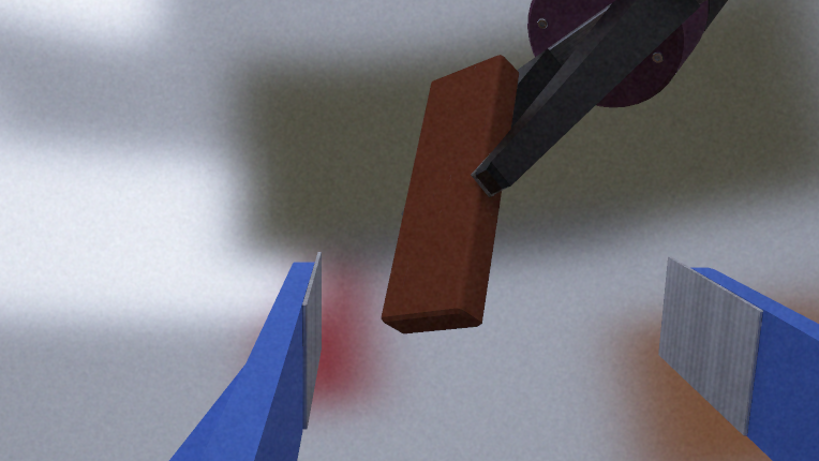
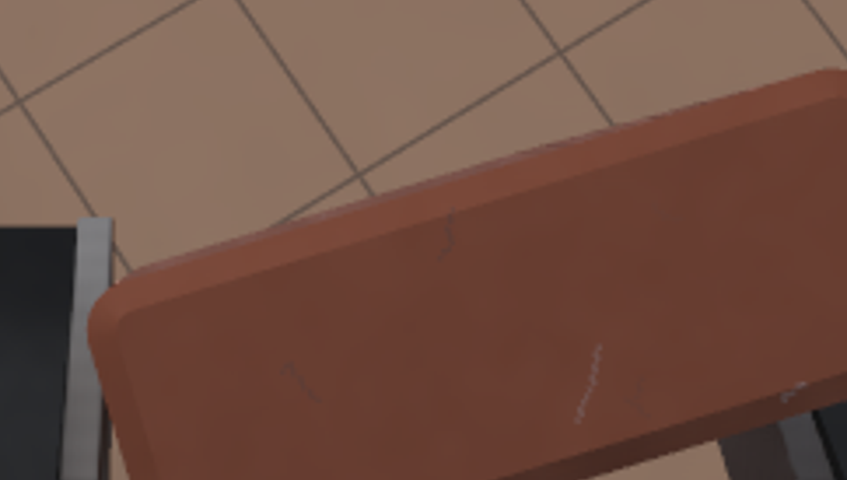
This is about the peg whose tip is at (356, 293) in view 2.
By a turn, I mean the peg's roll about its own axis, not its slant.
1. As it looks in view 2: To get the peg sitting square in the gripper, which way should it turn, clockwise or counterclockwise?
Clockwise

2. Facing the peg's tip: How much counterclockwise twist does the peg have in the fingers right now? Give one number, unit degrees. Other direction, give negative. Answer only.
-17

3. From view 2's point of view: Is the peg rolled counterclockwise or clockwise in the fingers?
Counterclockwise

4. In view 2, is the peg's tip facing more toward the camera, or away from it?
Away
